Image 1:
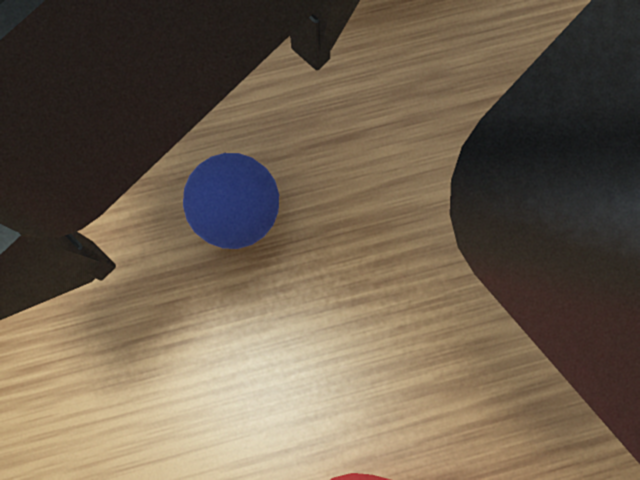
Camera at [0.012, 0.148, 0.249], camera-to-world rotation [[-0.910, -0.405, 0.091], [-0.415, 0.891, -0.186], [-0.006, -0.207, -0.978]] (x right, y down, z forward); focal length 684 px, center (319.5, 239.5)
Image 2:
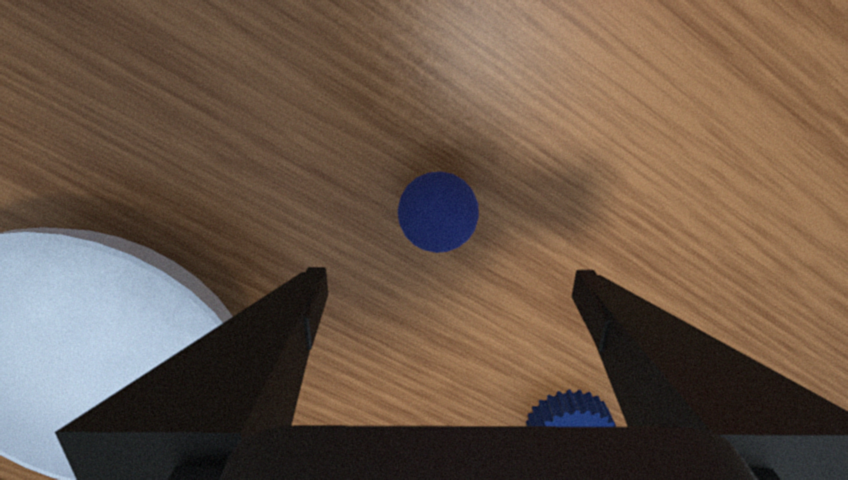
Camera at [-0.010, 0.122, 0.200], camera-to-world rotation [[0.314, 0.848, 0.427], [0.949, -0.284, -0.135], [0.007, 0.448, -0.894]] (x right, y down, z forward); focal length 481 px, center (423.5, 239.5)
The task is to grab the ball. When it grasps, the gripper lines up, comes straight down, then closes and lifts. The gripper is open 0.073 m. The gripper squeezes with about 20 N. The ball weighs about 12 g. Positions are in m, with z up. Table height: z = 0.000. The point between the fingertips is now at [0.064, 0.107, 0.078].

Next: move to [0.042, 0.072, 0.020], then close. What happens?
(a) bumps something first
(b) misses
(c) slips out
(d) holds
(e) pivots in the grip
a
